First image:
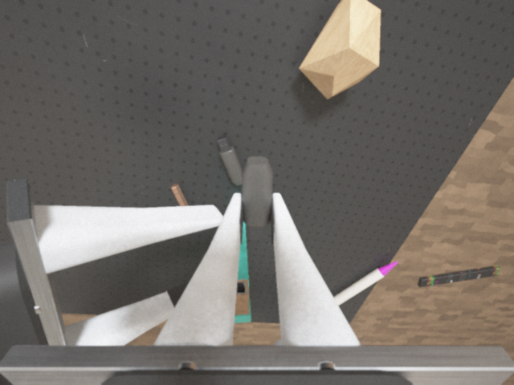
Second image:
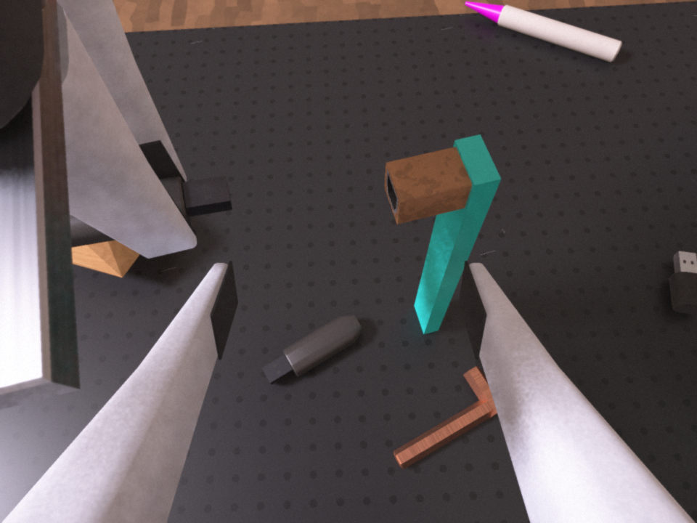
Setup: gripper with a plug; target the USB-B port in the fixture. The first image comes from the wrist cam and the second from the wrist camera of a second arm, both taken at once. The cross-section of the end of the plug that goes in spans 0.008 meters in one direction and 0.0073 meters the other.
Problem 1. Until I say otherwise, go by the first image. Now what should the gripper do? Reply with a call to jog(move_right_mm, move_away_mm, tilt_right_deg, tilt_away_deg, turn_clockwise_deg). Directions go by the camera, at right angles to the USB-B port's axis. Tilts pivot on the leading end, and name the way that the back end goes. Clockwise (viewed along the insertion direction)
jog(-12.1, -0.8, 0, 7, -4)
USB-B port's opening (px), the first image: [238, 287]
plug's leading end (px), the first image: [256, 235]
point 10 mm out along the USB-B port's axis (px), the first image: [237, 277]
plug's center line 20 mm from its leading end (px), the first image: [257, 208]
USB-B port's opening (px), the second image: [391, 193]
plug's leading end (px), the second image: [229, 194]
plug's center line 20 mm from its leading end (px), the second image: [155, 206]
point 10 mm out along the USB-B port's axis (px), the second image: [356, 202]
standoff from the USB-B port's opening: 43.6 mm
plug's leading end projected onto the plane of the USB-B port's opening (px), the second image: [379, 160]
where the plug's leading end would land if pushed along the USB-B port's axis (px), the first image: [256, 285]
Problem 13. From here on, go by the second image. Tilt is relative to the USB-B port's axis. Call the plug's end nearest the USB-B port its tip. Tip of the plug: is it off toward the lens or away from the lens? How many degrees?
Away from the lens, 6°
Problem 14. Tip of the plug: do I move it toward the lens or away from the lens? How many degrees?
Toward the lens, 6°
